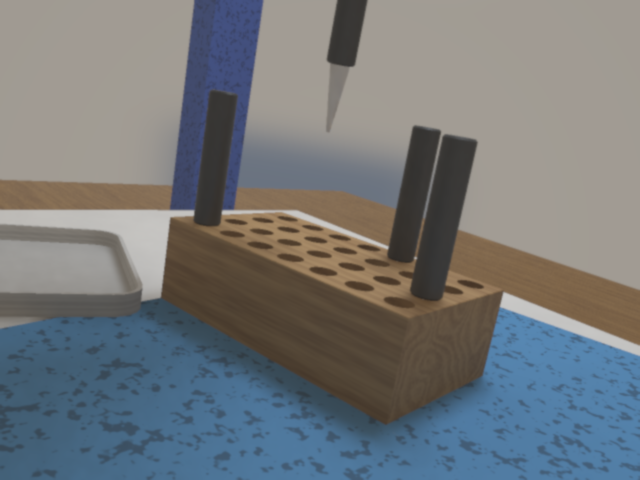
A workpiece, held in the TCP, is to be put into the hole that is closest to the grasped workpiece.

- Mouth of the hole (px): (315, 239)
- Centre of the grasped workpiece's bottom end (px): (327, 131)
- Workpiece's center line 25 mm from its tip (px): (336, 87)
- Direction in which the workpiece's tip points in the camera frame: [-0.18, 0.92, 0.34]
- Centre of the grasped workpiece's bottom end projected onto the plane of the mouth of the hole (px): (309, 240)
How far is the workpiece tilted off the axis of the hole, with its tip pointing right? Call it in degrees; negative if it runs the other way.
-1
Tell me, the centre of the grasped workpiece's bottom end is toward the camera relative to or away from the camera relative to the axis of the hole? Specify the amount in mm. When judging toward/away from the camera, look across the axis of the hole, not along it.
Unclear from this view: somewhere between 8.0 mm toward and 4.0 mm away. I'd look again from closer, or from another side.
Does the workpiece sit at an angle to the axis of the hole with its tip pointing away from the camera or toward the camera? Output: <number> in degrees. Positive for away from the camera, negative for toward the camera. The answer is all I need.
+7
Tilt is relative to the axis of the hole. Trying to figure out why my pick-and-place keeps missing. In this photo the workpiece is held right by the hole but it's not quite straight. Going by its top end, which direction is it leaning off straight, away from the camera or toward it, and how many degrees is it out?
Toward the camera, 7°
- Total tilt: 7°
